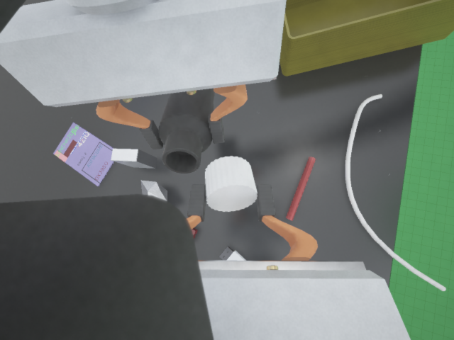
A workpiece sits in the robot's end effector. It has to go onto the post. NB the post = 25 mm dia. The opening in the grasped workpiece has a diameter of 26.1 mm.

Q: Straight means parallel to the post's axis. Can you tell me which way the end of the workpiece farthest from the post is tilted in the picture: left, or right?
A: Right

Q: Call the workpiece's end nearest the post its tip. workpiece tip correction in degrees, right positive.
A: 6

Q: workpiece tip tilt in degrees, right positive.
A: -6

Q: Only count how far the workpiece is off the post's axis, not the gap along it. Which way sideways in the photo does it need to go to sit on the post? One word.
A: left

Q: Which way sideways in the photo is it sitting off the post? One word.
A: right

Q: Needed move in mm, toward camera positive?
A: 2 mm
